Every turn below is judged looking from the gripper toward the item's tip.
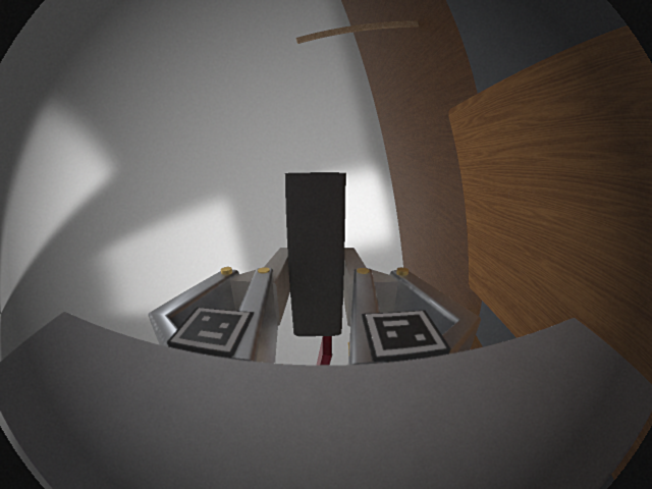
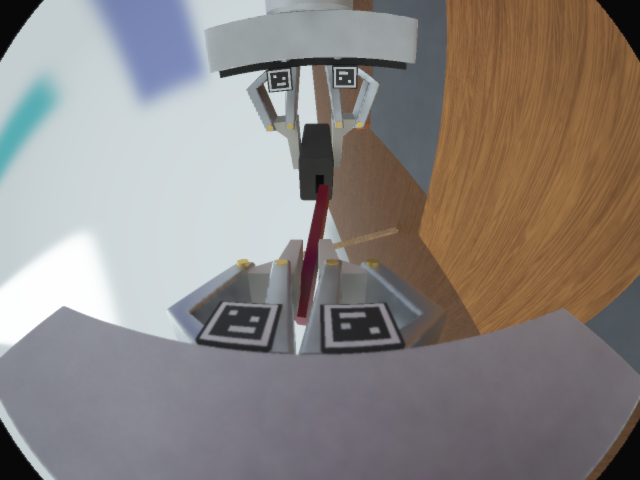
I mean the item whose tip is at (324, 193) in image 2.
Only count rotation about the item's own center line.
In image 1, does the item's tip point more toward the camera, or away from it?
Toward
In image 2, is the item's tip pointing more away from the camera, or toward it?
Away
